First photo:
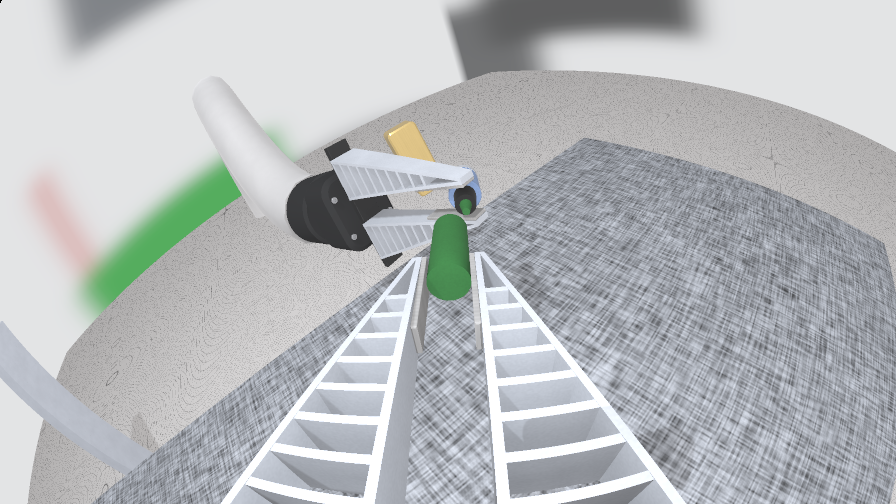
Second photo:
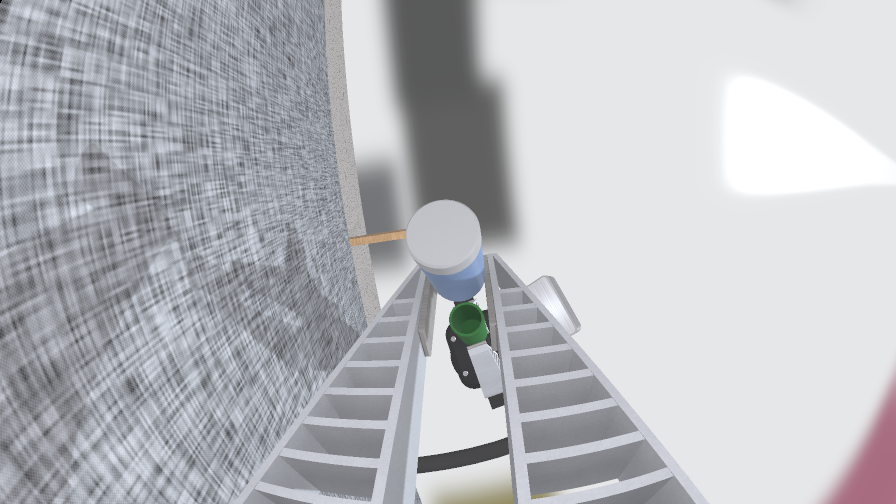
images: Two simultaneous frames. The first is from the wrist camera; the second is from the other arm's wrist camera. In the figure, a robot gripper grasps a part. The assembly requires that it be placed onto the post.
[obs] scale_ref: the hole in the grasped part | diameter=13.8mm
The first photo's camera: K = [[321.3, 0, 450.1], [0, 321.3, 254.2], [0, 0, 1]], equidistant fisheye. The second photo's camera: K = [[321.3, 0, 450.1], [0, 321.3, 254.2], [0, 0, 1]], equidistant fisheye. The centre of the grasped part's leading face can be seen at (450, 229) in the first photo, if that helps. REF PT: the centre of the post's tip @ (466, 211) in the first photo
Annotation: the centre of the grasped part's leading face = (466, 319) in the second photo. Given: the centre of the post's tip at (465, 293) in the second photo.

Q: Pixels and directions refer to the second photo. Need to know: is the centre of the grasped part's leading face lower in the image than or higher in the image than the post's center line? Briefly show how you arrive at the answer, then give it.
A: Leading end at (466, 319), post at (465, 293)
Gap along the axis ≈ 11.7 mm
Pushed straight on, it lands at (463, 314)
Its miss has a component of 20.8 px toward the bottom of the picture
Scale that way ≈ 2.27 px/mm
Offset = 20.8 / 2.27 = 9.2 mm
Final answer: lower

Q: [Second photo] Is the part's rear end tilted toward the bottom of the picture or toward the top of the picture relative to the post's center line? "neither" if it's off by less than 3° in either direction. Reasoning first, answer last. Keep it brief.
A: Leading end at (466, 319)
30 mm back along its center line: (471, 328)
If it were straight, that would be at (471, 328)
The difference has a component of 0.0 px toward the bottom of the picture
At about 1.79 px/mm, that's 0.0 / 1.79 = 0.0 mm
Its rear end leans asin(0.0 / 30) = 0° that way
Final answer: neither

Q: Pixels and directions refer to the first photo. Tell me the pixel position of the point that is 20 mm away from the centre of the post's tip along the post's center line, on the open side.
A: (467, 228)

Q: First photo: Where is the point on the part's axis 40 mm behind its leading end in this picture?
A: (449, 274)

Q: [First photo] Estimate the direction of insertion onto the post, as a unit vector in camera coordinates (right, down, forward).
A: [0.01, -0.49, 0.87]

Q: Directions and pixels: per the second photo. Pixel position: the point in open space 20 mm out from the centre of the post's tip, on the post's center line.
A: (469, 303)

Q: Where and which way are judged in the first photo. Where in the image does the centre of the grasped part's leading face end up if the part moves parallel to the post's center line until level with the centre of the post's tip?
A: (450, 219)
